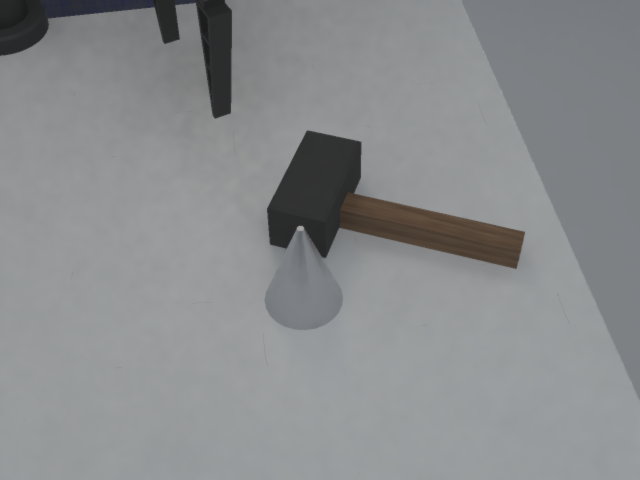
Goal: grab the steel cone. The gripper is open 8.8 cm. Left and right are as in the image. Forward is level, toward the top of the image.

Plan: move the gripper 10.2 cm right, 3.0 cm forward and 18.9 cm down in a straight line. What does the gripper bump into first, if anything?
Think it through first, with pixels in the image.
Path of the gripper's tip: (195, 75) to (343, 228)
Height above the table: 18.5 cm to -0.4 cm
After 16.0 cm, a finger hits the mallet at (292, 158).
Answer: The mallet
